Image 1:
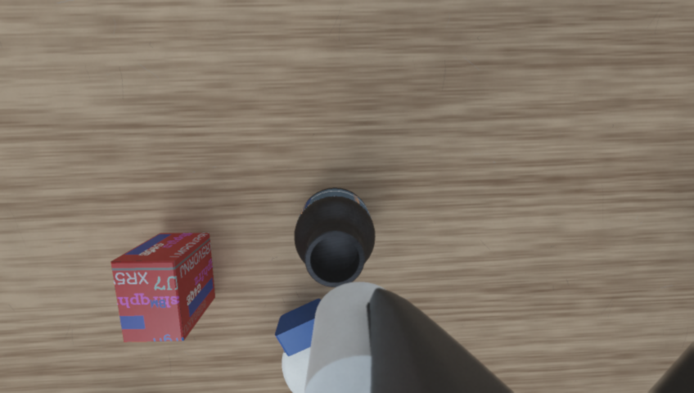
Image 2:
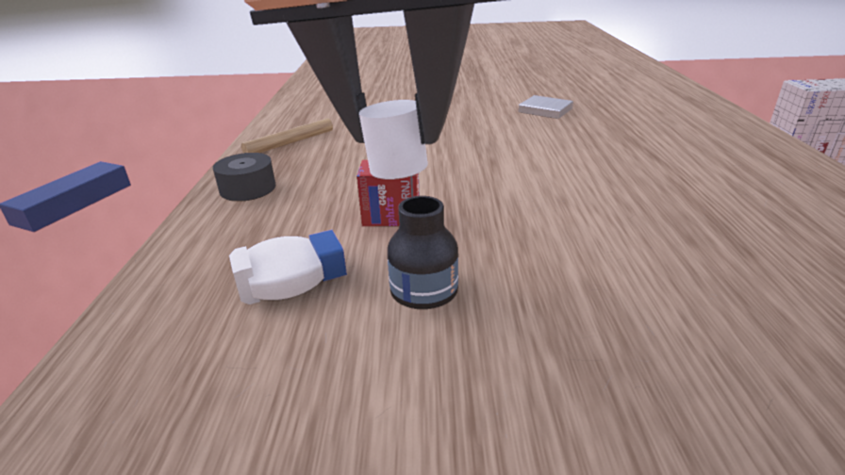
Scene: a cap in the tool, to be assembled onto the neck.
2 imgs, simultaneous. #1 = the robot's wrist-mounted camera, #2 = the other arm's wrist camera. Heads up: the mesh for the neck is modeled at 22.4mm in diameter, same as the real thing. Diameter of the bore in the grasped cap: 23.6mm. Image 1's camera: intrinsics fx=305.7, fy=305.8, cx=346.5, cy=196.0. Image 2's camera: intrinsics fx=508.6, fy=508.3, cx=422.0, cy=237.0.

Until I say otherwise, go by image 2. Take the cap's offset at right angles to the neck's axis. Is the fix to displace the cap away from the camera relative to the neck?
Yes
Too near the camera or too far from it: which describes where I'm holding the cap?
Too near the camera.
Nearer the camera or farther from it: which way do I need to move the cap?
Farther from it.
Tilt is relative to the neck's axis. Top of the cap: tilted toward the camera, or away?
Away
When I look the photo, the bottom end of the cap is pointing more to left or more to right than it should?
right
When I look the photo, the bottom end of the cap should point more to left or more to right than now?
left
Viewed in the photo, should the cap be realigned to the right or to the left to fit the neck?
Right
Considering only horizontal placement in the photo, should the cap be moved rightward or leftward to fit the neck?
It should be moved rightward.
